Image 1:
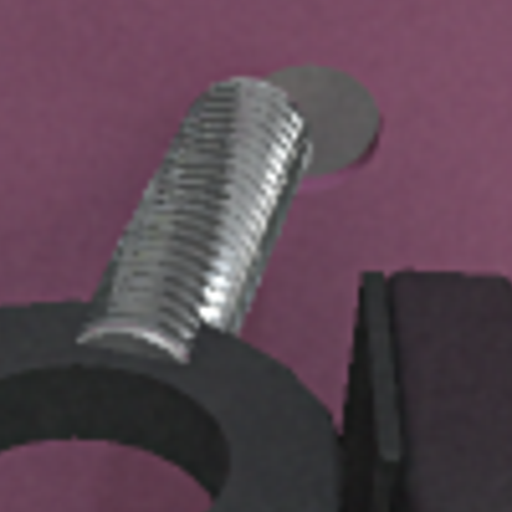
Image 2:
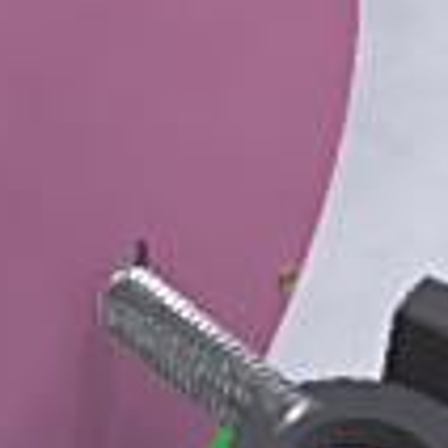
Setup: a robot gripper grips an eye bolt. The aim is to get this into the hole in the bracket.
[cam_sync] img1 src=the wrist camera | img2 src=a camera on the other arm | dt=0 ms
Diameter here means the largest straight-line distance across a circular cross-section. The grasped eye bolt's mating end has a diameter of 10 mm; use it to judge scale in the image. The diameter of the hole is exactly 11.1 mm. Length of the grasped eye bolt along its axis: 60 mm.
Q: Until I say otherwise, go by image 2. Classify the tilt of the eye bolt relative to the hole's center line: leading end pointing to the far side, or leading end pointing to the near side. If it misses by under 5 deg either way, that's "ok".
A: far side
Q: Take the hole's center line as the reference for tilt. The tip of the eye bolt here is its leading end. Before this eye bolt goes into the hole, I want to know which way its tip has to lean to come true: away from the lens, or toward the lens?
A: Toward the lens
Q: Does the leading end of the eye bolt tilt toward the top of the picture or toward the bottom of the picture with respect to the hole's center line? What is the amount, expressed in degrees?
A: 10 deg up
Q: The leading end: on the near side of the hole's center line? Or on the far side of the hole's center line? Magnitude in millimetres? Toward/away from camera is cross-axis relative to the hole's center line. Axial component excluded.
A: 3.6 mm to the near side
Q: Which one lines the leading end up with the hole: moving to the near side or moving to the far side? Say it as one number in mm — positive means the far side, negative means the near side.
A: 3.6
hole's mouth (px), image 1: (306, 129)
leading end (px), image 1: (250, 133)
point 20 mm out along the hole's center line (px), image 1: (317, 283)
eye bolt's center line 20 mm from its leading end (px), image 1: (181, 280)
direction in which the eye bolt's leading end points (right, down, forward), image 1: [0.28, -0.60, 0.75]
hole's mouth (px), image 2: (125, 277)
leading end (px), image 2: (121, 295)
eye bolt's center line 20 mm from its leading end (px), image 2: (223, 377)
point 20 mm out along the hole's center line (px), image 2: (251, 337)
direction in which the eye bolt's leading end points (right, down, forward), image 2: [-0.60, -0.45, 0.66]
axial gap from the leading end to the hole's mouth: 2.2 mm
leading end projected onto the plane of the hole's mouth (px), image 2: (107, 288)
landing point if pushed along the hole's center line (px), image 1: (249, 117)
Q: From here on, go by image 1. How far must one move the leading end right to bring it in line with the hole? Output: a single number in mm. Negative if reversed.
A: 4.2
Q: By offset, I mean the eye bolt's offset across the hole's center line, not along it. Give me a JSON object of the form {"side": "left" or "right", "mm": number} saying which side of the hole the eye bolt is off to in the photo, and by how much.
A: {"side": "left", "mm": 4.2}
